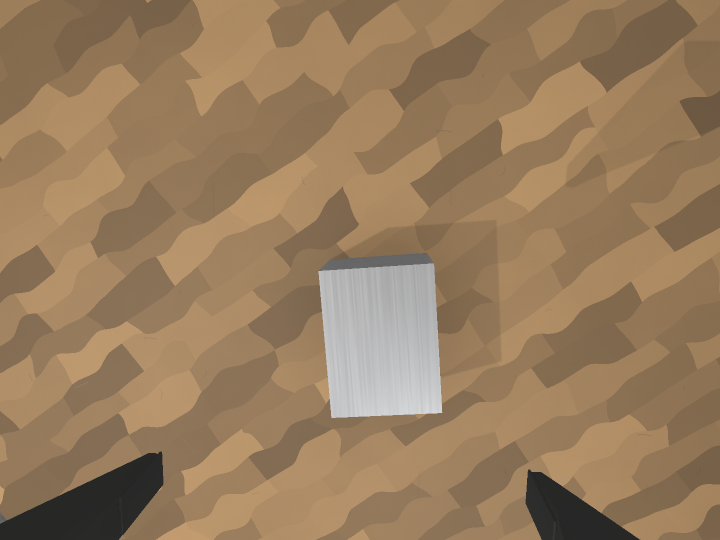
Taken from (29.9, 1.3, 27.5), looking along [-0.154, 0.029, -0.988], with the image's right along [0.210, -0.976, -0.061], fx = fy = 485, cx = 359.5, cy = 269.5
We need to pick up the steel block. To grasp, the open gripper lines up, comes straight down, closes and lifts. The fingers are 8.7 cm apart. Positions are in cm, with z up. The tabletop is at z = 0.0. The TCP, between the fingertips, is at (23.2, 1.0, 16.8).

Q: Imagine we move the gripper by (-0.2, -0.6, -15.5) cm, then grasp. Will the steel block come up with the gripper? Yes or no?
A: Yes

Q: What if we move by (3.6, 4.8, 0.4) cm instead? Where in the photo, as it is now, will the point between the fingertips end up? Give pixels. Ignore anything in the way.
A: (159, 293)

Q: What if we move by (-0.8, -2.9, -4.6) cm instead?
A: (433, 441)

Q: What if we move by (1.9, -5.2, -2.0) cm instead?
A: (550, 416)

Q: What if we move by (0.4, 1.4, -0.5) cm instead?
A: (291, 440)

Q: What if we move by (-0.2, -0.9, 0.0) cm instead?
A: (374, 493)

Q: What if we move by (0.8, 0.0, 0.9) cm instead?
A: (343, 469)

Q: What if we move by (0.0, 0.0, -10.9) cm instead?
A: (364, 342)

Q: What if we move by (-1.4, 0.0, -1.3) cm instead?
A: (334, 496)
